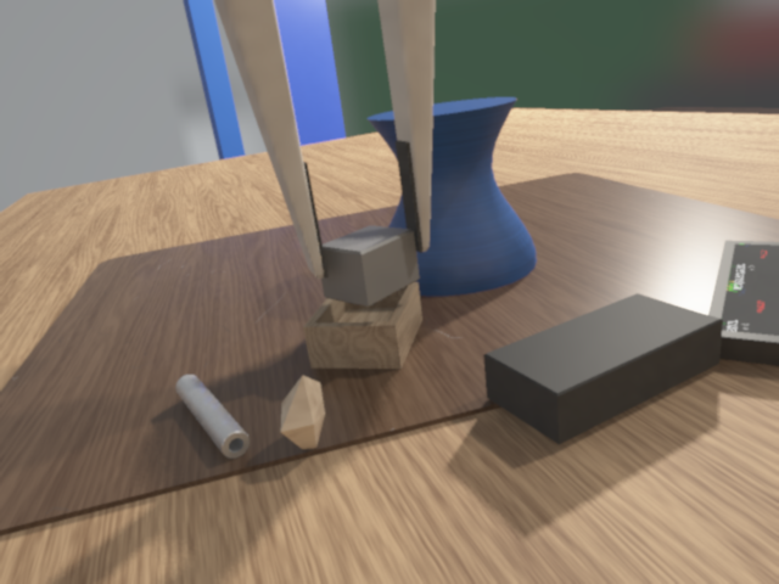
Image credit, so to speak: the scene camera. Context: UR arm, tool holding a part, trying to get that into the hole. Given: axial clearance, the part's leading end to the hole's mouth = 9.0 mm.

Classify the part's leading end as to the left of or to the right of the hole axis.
right
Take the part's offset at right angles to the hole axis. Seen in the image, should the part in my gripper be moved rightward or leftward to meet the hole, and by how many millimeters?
Leftward, 4.2 mm
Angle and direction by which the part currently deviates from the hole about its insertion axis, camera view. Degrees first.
26° clockwise
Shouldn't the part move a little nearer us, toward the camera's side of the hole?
No
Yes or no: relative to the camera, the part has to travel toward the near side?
No
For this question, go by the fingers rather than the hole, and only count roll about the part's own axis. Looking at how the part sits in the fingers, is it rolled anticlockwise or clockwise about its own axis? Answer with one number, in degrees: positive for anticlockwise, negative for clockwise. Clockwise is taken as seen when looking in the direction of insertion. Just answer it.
28
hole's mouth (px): [364, 303]
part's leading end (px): [372, 289]
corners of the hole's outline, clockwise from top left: [343, 287], [408, 285], [388, 321], [314, 323]
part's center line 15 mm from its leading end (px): [367, 253]
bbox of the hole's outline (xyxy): [314, 285, 408, 323]
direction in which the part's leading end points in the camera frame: [0.12, 0.93, 0.35]
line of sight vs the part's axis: 70°
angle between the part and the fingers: 1°
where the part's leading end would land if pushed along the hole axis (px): [375, 310]
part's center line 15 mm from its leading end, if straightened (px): [367, 253]
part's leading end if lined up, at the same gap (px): [360, 283]
